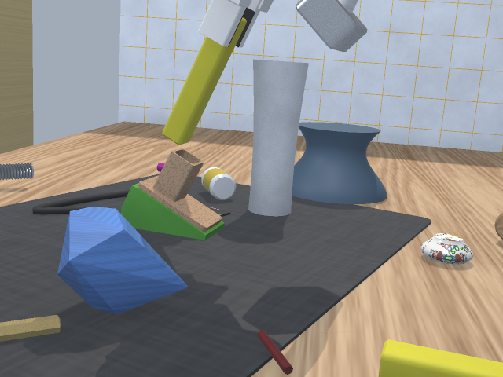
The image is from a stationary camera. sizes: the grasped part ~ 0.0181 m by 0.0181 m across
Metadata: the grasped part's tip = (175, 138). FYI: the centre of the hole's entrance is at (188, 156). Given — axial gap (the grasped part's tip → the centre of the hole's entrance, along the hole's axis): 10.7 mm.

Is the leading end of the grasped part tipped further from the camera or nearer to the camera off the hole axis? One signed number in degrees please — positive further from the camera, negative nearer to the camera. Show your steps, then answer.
If it were straight, the grasped part would be seen about 72° from end-on
It's seen about 71° from end-on
Its back end leans 72 - 71 = 1° nearer to the camera, so its leading end points further from the camera
Final answer: 1

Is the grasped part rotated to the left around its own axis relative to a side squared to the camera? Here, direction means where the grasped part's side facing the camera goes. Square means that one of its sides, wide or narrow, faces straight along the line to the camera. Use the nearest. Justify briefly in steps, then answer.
Across its leading end, its midline runs from (167, 133) to (183, 143)
Square to the camera, that would run from (165, 134) to (184, 142)
So it's rolled about 22° to the left
Final answer: Yes

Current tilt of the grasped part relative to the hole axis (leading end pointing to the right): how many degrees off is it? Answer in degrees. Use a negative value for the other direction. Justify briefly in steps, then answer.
Leading end at (175, 138)
50 mm back along its center line: (202, 80)
If it were straight, that would be at (204, 81)
The difference has a component of 1.7 px to the left
At about 1.37 px/mm, that's 1.7 / 1.37 = 1.2 mm
Its back end leans asin(1.2 / 50) = 1° that way, so its leading end points to the right
Final answer: 1
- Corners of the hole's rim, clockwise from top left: (173, 151), (183, 149), (202, 161), (192, 164)
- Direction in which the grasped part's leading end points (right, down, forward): [-0.45, 0.83, 0.34]
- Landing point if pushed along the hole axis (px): (169, 150)
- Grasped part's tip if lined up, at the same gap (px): (194, 145)
